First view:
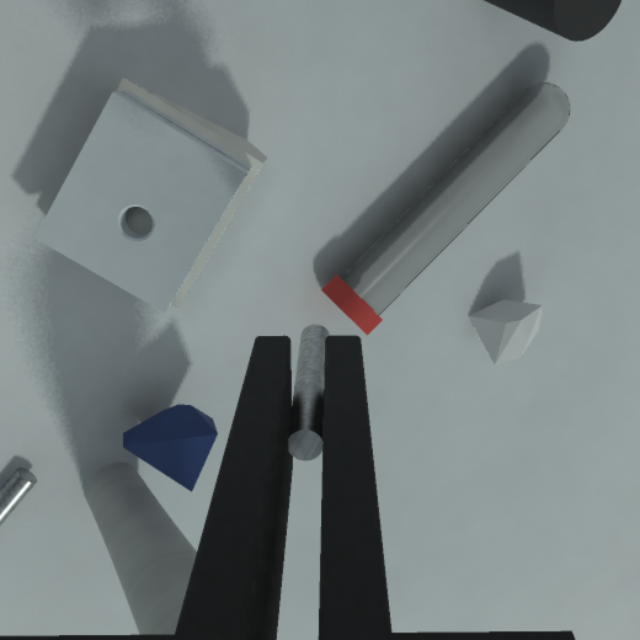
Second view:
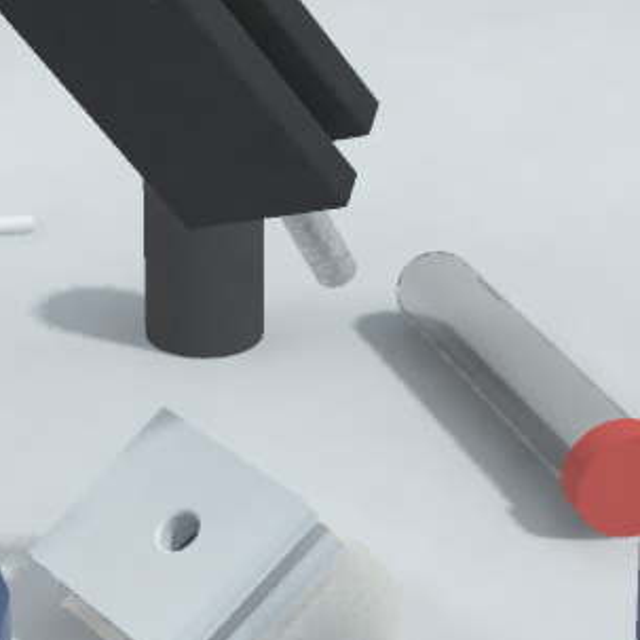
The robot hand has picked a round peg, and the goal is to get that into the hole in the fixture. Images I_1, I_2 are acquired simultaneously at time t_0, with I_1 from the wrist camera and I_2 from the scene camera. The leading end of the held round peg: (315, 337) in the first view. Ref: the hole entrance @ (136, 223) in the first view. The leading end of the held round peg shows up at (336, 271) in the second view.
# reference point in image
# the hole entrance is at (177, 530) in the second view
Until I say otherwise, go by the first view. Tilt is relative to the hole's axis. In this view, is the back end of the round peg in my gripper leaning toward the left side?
Yes

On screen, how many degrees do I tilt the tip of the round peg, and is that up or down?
10°, down

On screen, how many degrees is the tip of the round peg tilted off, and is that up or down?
10°, up

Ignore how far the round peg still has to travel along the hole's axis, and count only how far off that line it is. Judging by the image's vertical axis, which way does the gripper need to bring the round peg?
Up

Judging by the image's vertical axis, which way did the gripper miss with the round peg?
Down

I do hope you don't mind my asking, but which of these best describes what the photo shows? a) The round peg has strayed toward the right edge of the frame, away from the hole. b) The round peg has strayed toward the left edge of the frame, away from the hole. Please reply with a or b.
a

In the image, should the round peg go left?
Yes
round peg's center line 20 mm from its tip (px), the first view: (310, 393)
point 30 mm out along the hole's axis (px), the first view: (96, 256)
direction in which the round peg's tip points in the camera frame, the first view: [0.01, -0.43, 0.90]
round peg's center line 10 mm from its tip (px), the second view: (309, 224)
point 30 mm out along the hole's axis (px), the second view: (48, 396)
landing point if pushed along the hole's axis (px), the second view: (371, 313)
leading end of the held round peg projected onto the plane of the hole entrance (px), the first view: (316, 323)

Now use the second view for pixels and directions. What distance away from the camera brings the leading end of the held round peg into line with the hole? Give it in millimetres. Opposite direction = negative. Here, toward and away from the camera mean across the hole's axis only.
-8.1

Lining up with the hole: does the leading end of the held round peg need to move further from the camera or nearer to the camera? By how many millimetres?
8.1 mm nearer
